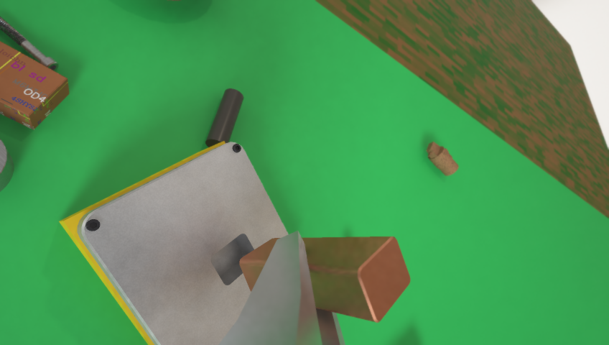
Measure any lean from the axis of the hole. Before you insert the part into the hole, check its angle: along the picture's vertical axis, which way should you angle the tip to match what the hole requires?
Up

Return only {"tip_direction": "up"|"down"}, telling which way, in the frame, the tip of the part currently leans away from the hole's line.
{"tip_direction": "down"}

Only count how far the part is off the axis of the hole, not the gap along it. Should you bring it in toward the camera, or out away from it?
In toward the camera

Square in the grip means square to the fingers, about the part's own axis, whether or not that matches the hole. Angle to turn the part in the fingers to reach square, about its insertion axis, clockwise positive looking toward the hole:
-8°

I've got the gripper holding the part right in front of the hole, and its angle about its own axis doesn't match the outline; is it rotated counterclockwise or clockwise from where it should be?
It's rotated 8° clockwise from where it should be.

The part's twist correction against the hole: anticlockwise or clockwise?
The twist correction is anticlockwise.
